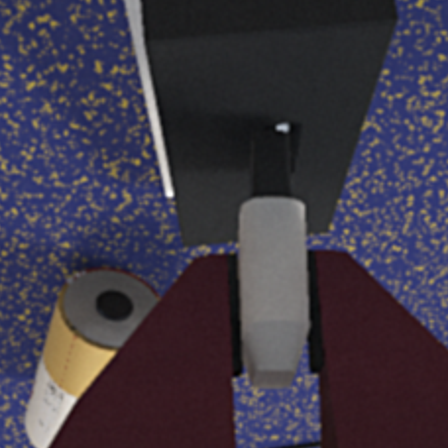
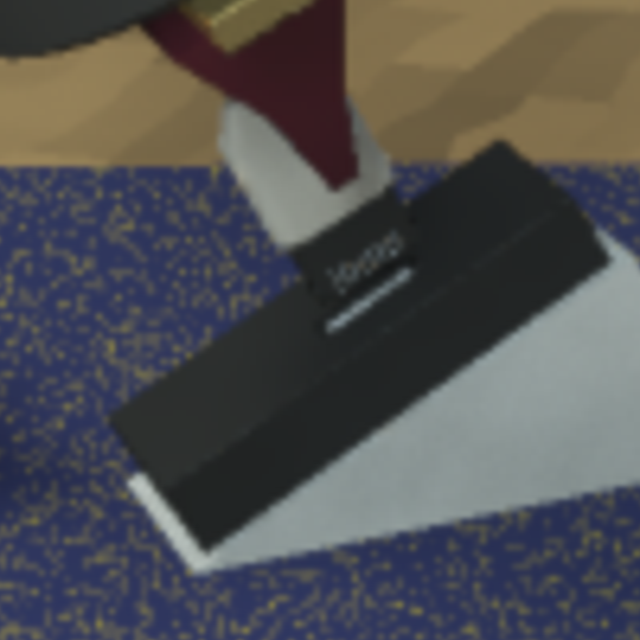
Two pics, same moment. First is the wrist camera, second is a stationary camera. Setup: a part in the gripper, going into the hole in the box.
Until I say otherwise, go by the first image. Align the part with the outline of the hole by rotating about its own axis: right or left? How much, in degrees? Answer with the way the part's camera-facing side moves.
Left, 1 deg
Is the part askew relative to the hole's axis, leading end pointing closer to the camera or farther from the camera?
Farther
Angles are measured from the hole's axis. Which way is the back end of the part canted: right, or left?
It's canted left.
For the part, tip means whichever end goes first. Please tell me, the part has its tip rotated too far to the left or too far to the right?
Too far to the right.
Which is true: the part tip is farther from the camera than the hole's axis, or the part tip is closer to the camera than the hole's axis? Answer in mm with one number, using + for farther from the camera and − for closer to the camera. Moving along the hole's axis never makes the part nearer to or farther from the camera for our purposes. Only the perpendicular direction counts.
-3
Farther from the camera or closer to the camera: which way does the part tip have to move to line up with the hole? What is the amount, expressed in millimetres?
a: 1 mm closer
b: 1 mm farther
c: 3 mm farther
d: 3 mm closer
c
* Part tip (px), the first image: (267, 159)
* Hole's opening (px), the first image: (280, 151)
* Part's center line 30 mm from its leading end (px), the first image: (272, 338)
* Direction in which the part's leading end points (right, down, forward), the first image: [-0.01, -0.94, 0.33]
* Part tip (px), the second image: (369, 268)
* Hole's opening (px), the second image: (367, 295)
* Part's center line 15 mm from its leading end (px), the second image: (324, 191)
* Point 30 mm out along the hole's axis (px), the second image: (277, 150)
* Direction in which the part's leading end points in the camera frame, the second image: [0.49, 0.86, 0.16]
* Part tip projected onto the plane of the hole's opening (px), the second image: (376, 280)
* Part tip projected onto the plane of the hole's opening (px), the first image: (266, 145)
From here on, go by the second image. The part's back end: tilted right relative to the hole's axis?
Yes
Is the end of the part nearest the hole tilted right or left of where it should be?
left
